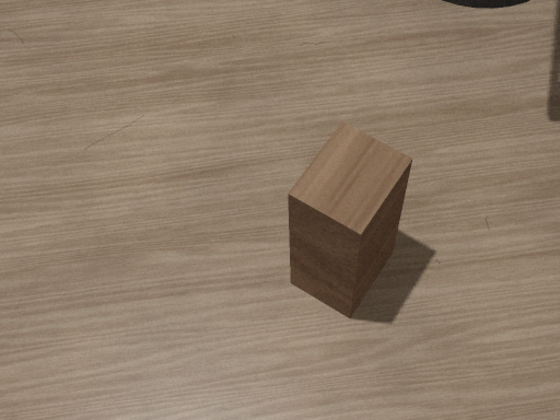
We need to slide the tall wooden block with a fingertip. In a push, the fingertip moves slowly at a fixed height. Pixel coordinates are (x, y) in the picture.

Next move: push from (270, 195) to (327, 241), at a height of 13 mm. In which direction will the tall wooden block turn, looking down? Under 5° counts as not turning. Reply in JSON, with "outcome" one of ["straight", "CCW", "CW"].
{"outcome": "straight"}
